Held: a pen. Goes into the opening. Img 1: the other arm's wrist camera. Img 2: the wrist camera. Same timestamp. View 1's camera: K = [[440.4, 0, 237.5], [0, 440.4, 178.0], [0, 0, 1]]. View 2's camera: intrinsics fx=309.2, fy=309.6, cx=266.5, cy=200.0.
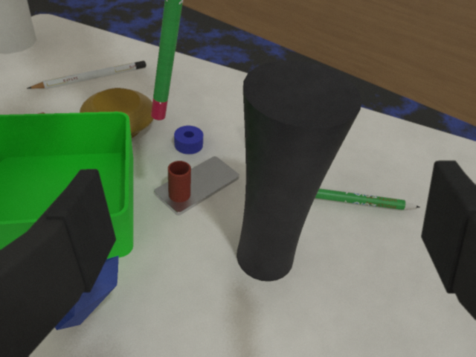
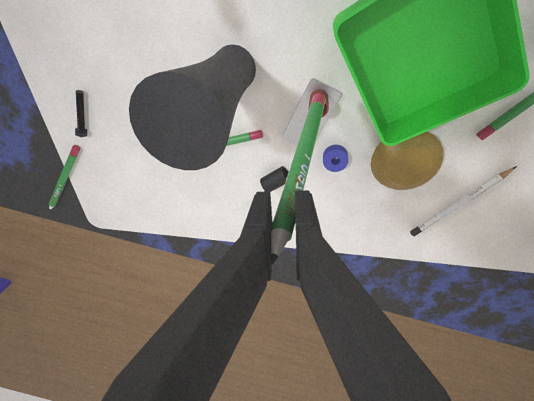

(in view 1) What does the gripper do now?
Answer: Swing the pen's back end 9 degrees to the left and 3 degrees toward the viewer, pivoting on its leading end. Move the pen 14 mm to the right and 28 mm away from the viewer. Then guide it straight in.
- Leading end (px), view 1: (158, 117)
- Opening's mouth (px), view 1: (179, 168)
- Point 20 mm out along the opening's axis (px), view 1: (179, 148)
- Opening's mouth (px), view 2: (318, 108)
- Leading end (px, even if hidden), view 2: (319, 99)
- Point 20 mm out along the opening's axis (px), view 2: (318, 116)
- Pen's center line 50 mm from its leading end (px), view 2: (308, 137)
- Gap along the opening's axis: 70 mm
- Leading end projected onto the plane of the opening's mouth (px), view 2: (320, 73)
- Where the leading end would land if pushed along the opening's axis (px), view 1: (161, 194)
